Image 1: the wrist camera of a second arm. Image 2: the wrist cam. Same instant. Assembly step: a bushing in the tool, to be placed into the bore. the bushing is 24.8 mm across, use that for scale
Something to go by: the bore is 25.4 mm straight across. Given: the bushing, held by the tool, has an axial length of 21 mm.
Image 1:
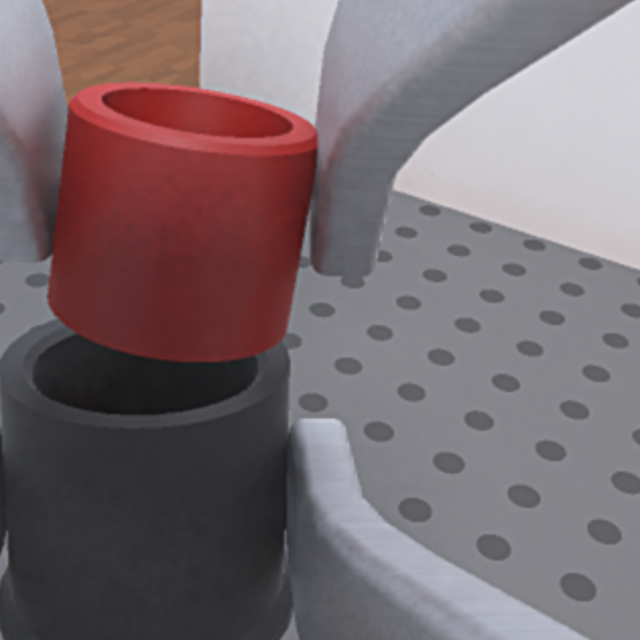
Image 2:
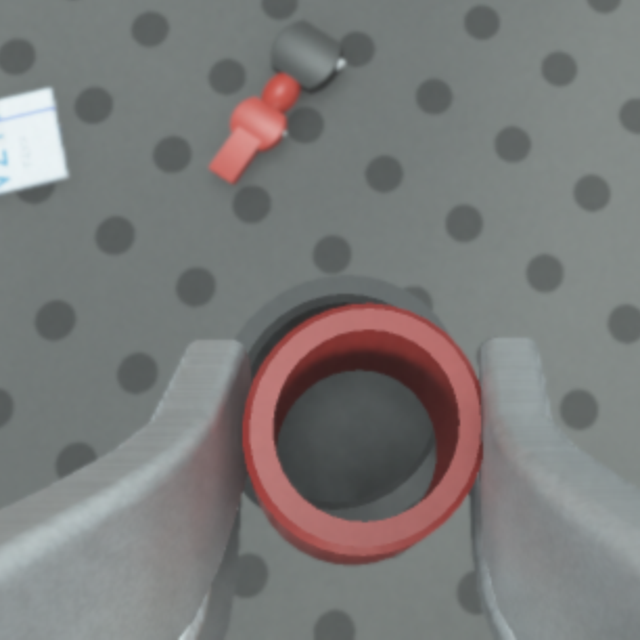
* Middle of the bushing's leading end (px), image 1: (169, 306)
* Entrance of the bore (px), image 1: (146, 357)
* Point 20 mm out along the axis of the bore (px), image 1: (144, 186)
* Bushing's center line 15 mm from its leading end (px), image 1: (190, 167)
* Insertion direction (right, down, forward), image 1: [-0.02, 0.96, 0.27]
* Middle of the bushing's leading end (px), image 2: (357, 451)
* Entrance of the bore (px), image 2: (340, 397)
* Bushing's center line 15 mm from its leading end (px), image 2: (364, 431)
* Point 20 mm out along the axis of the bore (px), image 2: (321, 362)
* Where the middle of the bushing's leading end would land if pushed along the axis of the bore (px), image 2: (364, 462)
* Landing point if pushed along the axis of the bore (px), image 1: (169, 391)
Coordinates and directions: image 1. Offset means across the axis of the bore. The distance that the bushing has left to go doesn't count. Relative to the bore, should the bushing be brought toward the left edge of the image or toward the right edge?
It should be brought toward the left edge.
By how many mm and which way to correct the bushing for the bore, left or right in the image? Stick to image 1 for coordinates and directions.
3 mm left
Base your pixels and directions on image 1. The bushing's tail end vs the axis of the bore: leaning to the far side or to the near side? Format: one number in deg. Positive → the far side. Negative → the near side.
-1
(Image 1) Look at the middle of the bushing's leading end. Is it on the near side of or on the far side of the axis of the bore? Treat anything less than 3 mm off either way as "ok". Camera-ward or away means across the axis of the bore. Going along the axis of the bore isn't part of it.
Near side
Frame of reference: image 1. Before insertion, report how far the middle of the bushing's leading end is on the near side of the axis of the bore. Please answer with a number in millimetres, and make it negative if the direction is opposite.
8
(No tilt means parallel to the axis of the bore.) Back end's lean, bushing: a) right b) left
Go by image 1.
a
